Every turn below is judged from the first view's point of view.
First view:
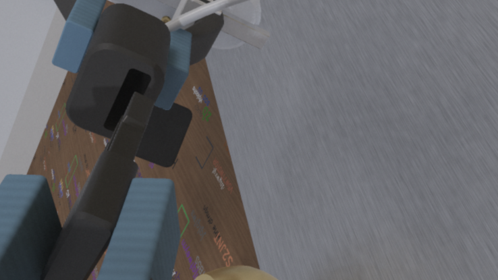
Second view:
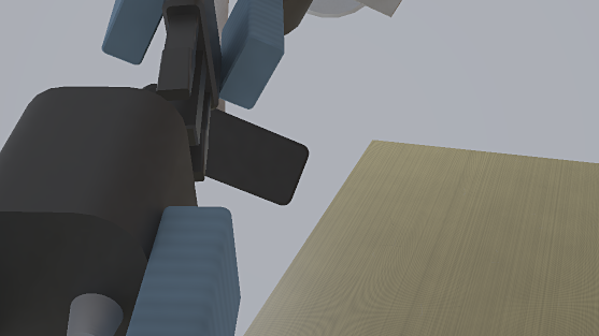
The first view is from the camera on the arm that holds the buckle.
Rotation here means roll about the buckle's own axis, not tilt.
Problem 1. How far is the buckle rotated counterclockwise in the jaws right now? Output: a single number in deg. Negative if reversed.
-31
